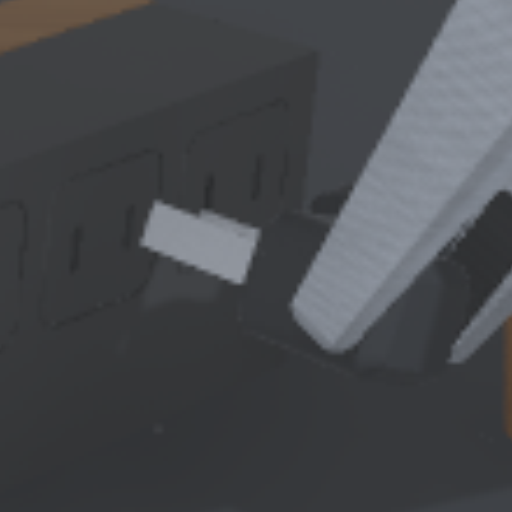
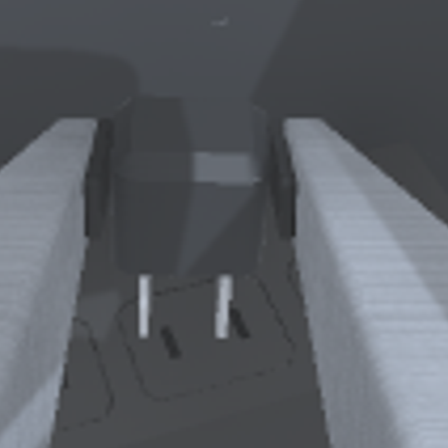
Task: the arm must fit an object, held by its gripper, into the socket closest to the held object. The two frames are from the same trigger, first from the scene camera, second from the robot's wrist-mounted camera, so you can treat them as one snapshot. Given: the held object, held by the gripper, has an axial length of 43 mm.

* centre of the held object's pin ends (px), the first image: x=173, y=227
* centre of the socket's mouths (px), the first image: x=102, y=238
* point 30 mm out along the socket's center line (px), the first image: x=282, y=297
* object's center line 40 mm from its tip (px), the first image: x=411, y=321
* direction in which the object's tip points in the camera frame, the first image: [-0.72, -0.31, 0.62]
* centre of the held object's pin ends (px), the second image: x=182, y=324
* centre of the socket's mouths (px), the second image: x=204, y=332
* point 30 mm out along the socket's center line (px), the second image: x=209, y=215
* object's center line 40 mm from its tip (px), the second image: x=191, y=139
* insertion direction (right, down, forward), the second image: [-0.02, 0.72, 0.70]
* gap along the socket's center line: 8 mm
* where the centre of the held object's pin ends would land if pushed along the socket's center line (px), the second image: x=181, y=352
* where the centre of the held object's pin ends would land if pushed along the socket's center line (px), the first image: x=125, y=211
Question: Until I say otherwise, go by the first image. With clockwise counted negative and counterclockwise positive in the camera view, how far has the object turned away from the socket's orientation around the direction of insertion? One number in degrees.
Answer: -19°
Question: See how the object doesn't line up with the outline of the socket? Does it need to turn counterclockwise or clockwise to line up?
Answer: counterclockwise
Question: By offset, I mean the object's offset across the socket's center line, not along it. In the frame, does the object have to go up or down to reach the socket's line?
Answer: It has to go down in the frame.
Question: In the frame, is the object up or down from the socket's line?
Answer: It's up from the line in the frame.
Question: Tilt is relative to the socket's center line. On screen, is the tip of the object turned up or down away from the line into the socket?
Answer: up
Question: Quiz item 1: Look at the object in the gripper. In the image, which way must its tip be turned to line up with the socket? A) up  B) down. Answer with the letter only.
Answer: B
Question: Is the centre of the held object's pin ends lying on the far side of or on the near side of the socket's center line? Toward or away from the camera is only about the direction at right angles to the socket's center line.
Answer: far side
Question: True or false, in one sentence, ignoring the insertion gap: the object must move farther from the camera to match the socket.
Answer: False, it must not move farther from the camera.
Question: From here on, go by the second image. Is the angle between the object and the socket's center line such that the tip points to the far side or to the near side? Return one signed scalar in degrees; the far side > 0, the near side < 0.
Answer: -3
